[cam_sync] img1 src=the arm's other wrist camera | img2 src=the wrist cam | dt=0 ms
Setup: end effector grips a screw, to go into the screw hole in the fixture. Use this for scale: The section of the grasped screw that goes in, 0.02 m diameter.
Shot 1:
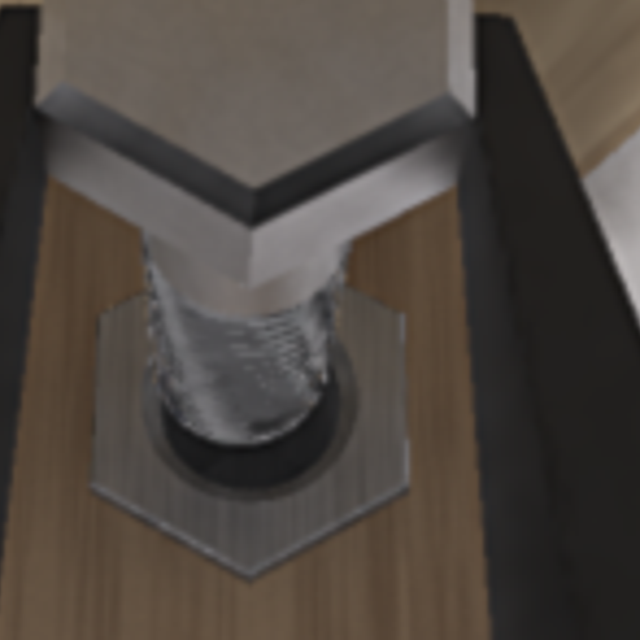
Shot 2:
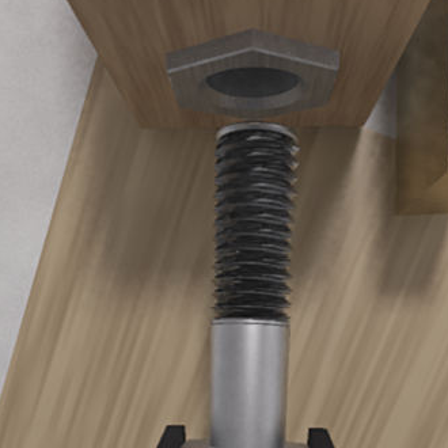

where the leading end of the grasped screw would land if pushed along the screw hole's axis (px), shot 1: [241, 392]
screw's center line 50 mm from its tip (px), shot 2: [249, 355]
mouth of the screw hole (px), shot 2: [252, 90]
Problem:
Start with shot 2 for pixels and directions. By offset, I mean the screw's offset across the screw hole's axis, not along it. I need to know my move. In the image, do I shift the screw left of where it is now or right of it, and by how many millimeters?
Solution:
Left of it, 1.0 mm
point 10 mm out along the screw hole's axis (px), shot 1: [248, 364]
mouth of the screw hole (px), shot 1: [249, 396]
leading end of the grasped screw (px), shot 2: [257, 136]
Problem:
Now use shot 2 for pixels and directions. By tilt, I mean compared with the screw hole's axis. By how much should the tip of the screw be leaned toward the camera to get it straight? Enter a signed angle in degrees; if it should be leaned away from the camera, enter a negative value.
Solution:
3.5°
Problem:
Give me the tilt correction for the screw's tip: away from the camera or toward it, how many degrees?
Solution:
Toward the camera, 3.5°
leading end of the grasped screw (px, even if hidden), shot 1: [239, 361]
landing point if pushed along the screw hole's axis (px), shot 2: [257, 91]
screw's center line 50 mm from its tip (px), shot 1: [248, 185]
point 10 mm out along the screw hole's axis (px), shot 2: [253, 138]
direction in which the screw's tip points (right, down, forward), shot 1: [-0.02, 0.41, 0.91]
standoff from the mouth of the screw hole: 9.4 mm
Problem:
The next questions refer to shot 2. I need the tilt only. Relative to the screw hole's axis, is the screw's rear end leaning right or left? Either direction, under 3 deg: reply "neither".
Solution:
neither
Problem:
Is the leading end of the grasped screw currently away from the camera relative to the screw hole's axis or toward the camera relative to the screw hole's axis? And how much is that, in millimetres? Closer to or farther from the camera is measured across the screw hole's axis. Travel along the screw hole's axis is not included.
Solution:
away, 0.6 mm
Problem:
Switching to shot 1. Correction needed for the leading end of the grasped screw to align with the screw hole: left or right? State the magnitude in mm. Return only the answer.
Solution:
right, 0.9 mm
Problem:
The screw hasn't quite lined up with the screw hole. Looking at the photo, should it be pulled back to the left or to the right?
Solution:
It should be pulled back to the right.
